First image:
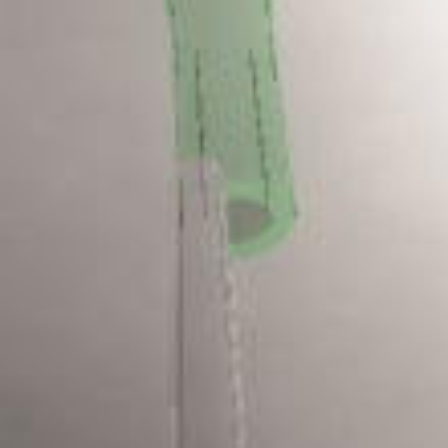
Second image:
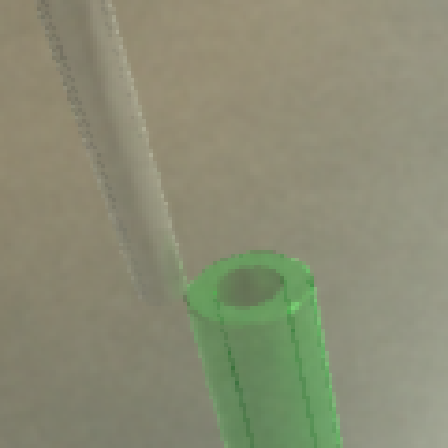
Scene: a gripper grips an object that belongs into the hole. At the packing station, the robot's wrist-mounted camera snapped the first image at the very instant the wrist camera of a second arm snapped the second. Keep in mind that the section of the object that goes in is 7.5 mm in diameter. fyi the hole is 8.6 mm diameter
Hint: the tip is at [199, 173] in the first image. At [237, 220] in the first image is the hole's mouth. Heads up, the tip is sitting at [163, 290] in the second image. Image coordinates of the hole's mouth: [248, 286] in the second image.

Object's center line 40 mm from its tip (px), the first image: [208, 429]
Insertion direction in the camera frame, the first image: [-0.02, -0.54, 0.84]
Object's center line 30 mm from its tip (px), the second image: [87, 49]
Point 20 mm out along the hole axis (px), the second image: [214, 133]
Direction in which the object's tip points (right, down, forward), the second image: [0.09, 0.74, 0.67]
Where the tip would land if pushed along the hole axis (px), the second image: [163, 293]
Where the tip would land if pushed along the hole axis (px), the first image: [199, 171]

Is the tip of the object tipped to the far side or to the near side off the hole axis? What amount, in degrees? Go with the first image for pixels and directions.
Far side, 1°

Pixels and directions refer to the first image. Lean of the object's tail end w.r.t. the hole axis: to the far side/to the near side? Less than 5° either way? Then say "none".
none

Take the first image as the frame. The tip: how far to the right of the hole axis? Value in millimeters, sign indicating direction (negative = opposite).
-4.4

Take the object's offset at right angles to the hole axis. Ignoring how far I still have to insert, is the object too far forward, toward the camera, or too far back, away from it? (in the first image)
It's too far forward.

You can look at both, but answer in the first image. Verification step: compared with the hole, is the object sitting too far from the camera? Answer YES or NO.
NO
